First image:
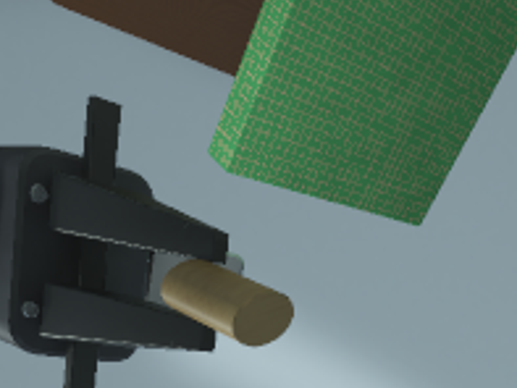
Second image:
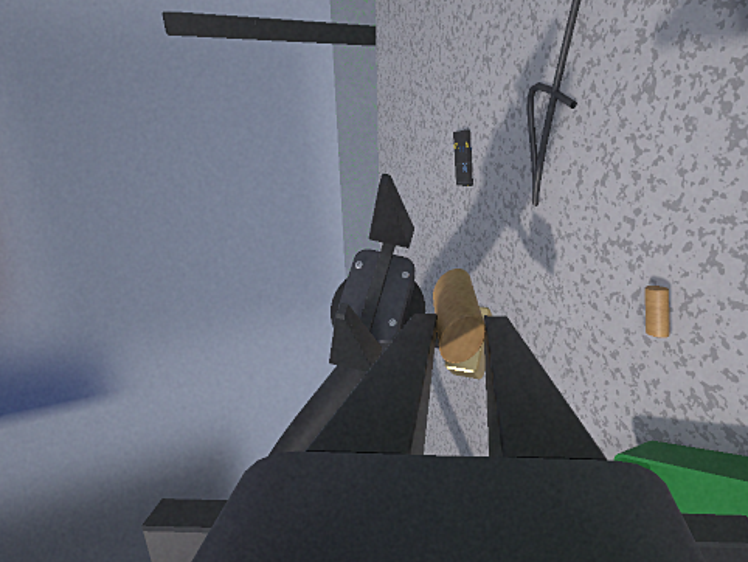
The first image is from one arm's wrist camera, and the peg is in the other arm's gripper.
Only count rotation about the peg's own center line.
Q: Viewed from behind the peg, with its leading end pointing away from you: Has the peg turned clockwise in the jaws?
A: yes
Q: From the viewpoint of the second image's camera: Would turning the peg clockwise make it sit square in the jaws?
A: no
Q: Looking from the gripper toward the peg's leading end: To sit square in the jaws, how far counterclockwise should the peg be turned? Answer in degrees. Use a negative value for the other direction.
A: 26
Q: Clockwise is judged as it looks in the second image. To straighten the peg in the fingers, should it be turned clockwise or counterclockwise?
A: counterclockwise
